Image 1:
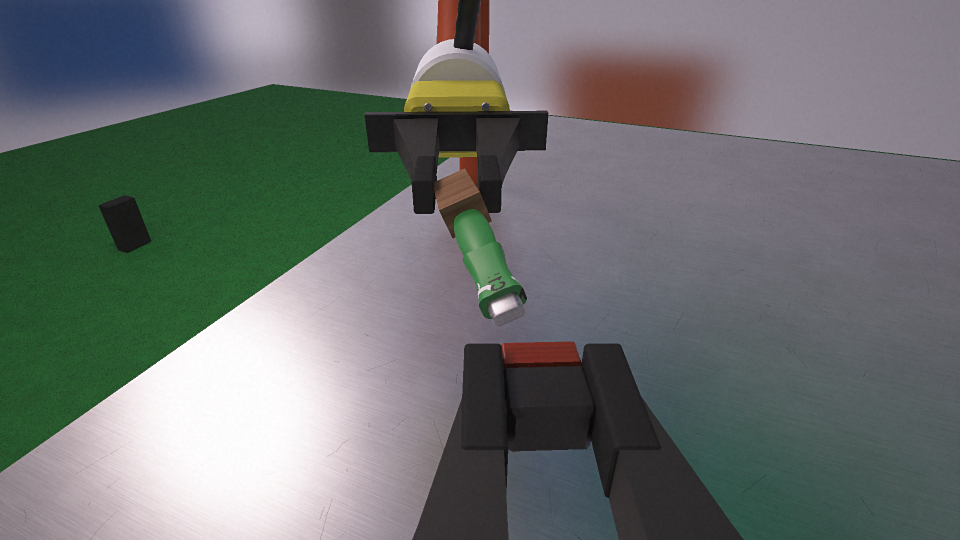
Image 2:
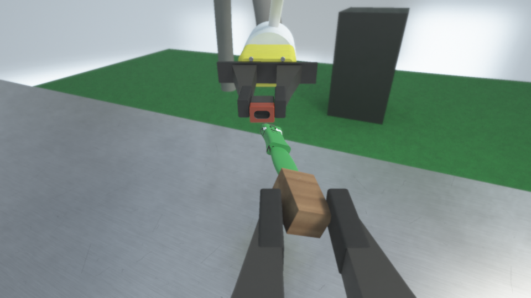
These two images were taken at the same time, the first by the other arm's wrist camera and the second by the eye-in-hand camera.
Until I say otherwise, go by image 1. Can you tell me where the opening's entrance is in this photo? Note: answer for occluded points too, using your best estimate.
(536, 361)
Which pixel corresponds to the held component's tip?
(509, 316)
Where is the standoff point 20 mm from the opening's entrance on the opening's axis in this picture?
(527, 317)
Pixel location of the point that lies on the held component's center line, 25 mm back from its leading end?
(489, 271)
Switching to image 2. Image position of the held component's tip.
(268, 126)
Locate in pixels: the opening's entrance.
(261, 114)
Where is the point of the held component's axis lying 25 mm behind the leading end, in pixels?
(275, 143)
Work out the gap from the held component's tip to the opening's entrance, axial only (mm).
20
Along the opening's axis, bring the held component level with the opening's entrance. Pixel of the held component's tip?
(268, 114)
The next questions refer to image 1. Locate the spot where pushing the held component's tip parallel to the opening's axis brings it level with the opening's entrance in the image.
(516, 361)
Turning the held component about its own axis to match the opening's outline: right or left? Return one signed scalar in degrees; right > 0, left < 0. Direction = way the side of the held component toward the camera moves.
21
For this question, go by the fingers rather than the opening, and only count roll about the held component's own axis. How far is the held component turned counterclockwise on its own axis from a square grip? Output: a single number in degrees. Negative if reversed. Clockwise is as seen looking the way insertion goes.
-21
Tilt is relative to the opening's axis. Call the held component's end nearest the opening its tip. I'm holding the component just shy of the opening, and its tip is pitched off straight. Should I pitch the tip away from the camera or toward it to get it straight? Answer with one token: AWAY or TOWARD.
TOWARD
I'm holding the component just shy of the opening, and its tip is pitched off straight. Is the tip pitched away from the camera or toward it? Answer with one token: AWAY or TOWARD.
AWAY
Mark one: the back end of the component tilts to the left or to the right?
left
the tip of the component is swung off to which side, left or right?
right
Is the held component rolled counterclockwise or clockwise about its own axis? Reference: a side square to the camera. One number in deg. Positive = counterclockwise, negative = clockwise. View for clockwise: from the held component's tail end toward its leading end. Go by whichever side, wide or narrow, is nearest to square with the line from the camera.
-1
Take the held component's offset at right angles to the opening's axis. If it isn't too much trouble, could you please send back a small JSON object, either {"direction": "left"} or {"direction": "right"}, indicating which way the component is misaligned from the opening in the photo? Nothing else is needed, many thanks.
{"direction": "left"}
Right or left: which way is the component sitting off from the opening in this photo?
left
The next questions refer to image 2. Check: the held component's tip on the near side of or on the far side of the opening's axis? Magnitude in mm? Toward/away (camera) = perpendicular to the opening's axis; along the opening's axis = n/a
0 mm
